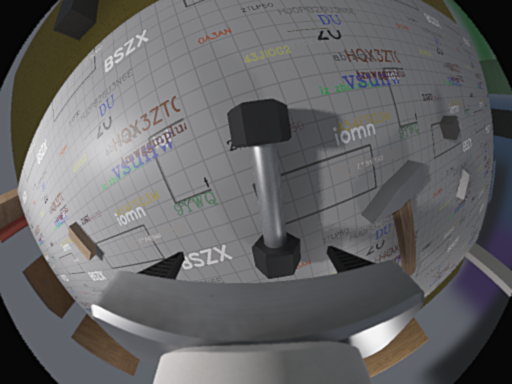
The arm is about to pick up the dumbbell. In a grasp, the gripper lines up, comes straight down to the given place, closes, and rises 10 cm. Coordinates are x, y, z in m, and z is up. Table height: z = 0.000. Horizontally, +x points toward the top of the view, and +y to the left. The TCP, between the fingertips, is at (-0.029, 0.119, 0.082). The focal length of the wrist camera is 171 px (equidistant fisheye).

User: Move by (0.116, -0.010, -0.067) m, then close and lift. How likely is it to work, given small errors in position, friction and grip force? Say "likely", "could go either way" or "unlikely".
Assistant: unlikely

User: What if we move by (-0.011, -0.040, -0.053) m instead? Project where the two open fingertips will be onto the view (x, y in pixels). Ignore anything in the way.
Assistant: (243, 232) and (339, 225)

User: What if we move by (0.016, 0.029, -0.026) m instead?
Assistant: (160, 218) and (283, 215)

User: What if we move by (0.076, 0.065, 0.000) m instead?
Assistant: (98, 155) and (230, 134)

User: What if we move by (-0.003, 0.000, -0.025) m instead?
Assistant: (194, 239) and (315, 235)

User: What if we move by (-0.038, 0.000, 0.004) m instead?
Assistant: (193, 293) and (318, 288)

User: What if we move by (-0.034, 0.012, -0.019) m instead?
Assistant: (186, 270) and (299, 268)

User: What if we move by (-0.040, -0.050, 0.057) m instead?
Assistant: (256, 357) and (394, 320)

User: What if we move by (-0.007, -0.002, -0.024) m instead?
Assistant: (196, 245) and (316, 240)
